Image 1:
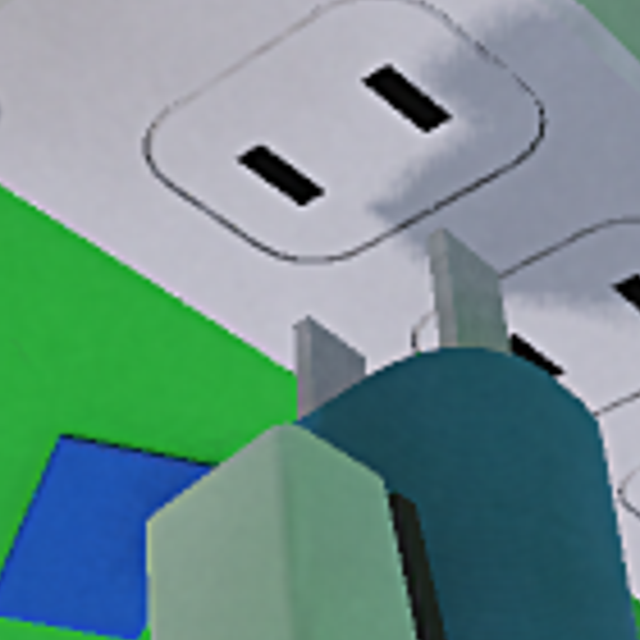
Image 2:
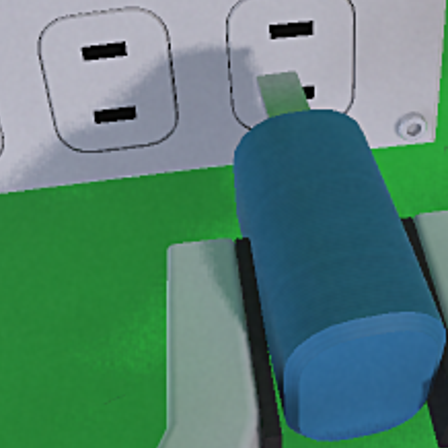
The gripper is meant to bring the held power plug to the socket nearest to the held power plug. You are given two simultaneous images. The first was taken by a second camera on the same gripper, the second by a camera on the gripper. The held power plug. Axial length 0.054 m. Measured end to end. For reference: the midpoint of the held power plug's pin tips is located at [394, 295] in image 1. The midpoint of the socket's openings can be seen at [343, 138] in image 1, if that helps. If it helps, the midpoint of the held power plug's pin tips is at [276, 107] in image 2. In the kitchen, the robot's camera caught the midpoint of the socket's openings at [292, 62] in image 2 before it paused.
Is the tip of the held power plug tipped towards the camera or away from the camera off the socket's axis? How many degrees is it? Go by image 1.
away, 6°
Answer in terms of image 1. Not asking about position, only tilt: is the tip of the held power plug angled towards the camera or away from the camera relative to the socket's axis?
away
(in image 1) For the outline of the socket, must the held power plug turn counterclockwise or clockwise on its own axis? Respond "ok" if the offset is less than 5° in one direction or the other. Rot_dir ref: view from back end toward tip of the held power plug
ok
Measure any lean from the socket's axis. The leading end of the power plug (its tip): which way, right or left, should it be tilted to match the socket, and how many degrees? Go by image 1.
Right, 3°
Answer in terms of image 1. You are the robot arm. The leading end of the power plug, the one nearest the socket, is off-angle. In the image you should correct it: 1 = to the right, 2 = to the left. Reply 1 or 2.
1
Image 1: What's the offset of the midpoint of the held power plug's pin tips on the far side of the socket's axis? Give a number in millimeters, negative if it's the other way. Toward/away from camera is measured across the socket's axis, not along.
3.2
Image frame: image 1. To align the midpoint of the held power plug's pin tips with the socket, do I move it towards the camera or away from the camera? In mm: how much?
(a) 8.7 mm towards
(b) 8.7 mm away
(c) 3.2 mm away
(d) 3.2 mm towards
d
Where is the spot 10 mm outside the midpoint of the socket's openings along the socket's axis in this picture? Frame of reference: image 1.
[343, 238]
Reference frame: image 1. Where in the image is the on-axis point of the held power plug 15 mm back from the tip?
[410, 453]
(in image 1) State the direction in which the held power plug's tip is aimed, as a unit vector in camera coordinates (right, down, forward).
[-0.03, -0.79, 0.62]
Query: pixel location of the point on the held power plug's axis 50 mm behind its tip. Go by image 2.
[359, 366]
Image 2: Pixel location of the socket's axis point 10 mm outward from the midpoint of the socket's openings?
[302, 91]
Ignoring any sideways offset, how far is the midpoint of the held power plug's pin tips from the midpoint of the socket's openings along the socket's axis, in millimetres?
12.8 mm
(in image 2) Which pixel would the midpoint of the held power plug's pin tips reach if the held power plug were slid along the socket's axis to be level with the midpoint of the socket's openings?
[265, 69]
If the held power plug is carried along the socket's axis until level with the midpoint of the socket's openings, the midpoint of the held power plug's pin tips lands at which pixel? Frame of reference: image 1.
[391, 166]
